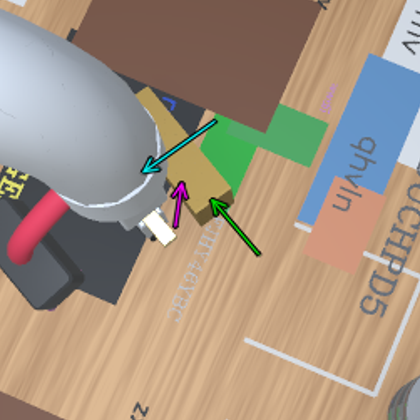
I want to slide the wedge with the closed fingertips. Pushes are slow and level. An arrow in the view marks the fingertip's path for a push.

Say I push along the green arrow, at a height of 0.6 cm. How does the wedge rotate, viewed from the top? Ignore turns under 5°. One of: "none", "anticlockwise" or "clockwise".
none
